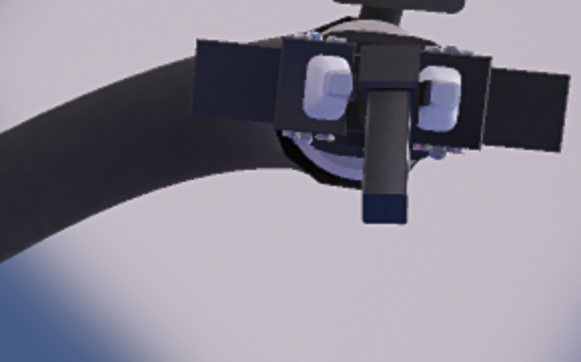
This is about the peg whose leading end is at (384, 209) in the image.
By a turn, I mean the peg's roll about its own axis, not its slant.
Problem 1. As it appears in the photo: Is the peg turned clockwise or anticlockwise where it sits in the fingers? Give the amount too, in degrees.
Anticlockwise, 8°
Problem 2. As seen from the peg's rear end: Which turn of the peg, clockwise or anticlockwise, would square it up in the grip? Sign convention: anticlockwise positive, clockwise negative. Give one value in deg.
8
